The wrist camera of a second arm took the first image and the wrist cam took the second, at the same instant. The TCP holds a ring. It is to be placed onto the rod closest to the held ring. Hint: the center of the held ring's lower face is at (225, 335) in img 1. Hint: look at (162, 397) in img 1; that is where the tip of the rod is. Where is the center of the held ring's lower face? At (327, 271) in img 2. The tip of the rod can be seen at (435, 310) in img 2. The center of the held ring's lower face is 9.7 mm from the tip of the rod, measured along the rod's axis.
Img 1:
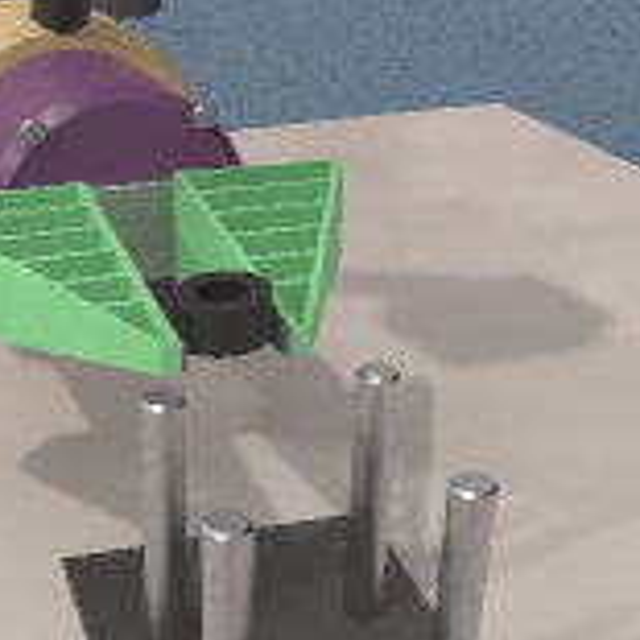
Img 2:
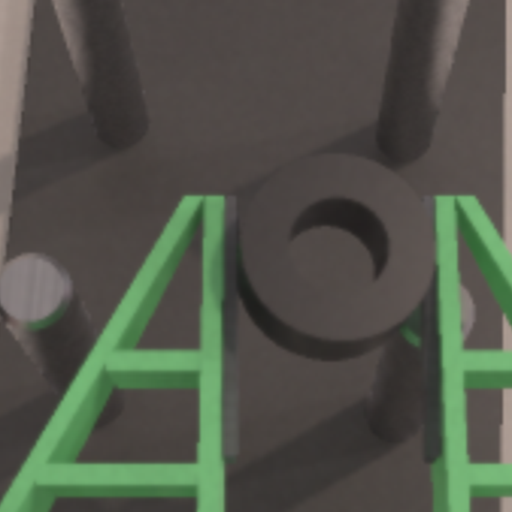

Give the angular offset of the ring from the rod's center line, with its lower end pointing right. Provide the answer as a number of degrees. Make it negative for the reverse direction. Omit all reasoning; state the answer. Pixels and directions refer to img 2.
-5.4
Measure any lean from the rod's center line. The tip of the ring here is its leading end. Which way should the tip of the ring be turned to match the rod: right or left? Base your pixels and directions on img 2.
Right
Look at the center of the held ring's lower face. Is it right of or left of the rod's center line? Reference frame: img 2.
left
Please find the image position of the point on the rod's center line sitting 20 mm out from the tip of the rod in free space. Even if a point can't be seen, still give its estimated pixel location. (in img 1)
(161, 281)
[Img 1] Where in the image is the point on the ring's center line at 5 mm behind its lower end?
(222, 307)
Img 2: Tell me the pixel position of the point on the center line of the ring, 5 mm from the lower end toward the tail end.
(334, 255)
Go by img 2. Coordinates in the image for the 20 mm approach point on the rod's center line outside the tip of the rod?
(460, 244)
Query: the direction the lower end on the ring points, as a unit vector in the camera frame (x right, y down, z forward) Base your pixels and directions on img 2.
[-0.10, 0.29, 0.95]
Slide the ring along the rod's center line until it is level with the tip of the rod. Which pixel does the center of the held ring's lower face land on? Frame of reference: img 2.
(324, 301)
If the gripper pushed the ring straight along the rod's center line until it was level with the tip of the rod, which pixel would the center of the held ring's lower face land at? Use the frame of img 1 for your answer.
(224, 390)
